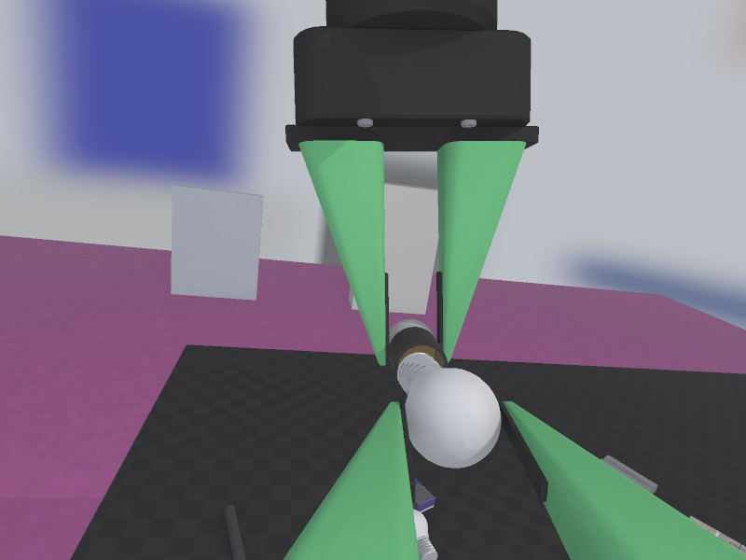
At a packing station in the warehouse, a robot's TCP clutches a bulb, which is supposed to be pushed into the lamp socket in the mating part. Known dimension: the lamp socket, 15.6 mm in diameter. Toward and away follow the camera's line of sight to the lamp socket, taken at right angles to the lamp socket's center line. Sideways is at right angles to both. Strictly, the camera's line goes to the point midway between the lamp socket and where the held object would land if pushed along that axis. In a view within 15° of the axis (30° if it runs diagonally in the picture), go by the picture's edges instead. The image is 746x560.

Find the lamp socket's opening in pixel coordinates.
[421, 367]

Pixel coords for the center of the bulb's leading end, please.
[416, 371]

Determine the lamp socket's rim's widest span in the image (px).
47

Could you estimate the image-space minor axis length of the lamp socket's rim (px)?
42

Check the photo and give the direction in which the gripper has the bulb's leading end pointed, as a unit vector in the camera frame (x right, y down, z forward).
[-0.22, -0.21, 0.95]

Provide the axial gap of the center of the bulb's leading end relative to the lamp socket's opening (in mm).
3.0

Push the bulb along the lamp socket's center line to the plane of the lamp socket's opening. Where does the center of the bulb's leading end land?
[415, 367]

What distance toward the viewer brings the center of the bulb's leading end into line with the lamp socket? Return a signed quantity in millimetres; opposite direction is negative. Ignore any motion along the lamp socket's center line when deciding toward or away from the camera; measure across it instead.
-0.9

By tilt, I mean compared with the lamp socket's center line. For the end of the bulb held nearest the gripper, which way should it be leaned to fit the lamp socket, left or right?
left

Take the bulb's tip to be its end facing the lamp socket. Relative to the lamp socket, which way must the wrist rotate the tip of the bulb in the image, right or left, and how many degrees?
Right, 7 degrees
